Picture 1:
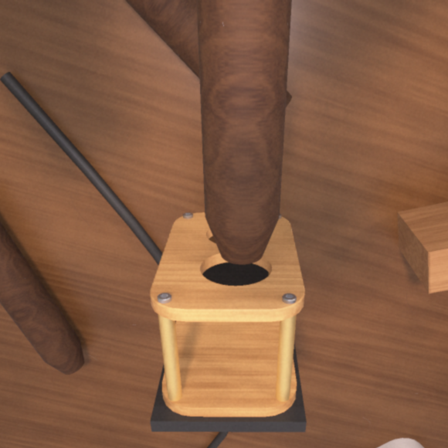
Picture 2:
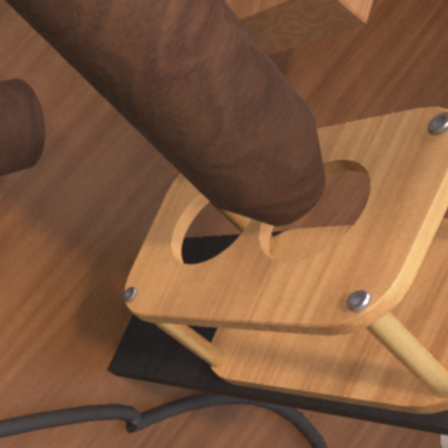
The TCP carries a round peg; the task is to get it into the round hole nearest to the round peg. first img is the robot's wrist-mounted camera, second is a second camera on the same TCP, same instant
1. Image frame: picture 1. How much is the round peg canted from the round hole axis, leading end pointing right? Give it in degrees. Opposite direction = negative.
0
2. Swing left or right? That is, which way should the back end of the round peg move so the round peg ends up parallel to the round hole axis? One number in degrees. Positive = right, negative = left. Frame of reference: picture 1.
0
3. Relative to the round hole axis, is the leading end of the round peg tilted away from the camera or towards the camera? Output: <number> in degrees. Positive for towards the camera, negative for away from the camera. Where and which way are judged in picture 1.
-1
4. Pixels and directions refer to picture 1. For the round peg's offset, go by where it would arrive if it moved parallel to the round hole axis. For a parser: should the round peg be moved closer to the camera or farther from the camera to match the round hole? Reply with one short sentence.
It should be moved closer to the camera.
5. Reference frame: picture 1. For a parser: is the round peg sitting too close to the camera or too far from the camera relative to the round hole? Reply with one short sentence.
It is too far from the camera.
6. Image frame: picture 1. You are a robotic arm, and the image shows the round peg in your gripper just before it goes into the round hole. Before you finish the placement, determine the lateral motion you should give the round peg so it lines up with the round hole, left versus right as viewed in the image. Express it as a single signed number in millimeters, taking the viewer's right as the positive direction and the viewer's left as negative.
-2.0 mm
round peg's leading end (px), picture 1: (241, 254)
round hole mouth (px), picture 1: (236, 267)
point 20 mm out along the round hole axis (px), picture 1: (235, 211)
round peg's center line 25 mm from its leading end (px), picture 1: (242, 183)
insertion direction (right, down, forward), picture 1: [-0.01, 0.85, 0.53]
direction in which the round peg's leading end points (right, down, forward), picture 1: [-0.01, 0.84, 0.54]
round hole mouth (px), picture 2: (311, 211)
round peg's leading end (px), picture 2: (293, 196)
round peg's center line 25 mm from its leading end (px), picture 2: (229, 125)
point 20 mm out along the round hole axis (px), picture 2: (260, 156)
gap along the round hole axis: 3.2 mm
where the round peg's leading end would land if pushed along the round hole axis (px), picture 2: (300, 204)
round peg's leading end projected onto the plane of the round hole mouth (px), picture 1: (241, 262)
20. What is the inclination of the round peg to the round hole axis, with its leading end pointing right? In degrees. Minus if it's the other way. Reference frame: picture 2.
-1
